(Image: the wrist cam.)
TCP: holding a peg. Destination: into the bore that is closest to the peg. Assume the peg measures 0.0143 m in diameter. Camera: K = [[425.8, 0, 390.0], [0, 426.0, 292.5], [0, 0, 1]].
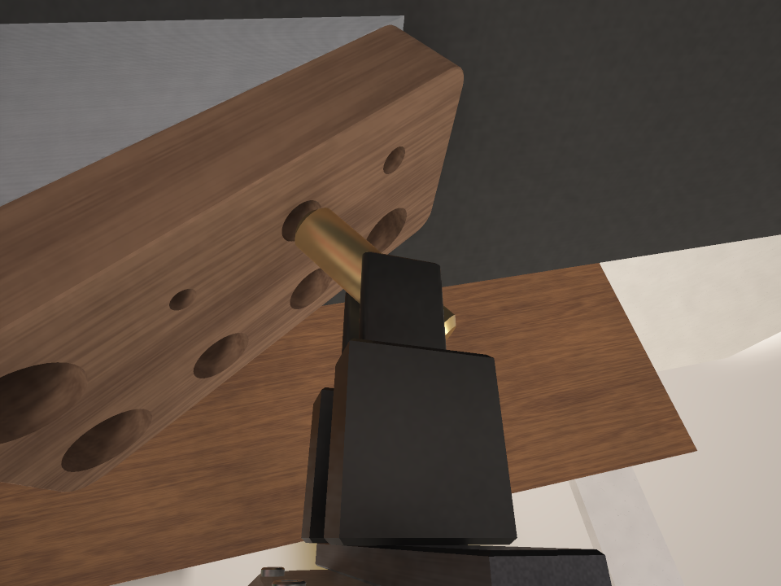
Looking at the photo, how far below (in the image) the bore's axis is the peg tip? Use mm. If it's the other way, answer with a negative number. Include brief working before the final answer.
Tip at (309, 224), bore at (302, 221)
Gap along the axis ≈ 3.2 mm
Pushed straight in, it lands at (302, 217)
Its miss has a component of 2.7 px up in the image
Scale that way ≈ 3.45 px/mm
Offset = 2.7 / 3.45 = 0.8 mm
So: -0.8
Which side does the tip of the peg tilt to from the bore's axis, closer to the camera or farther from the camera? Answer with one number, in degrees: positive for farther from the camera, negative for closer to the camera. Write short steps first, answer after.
If it were straight, the peg would be seen about 59° from end-on
It's seen about 61° from end-on
Its back end leans 61 - 59 = 2° farther from the camera, so its tip points closer to the camera
So: -2
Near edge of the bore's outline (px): (291, 211)
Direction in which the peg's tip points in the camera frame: [-0.73, -0.63, 0.27]
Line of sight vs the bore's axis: 58°
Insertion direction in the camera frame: [-0.71, -0.64, 0.30]
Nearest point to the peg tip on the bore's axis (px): (309, 227)
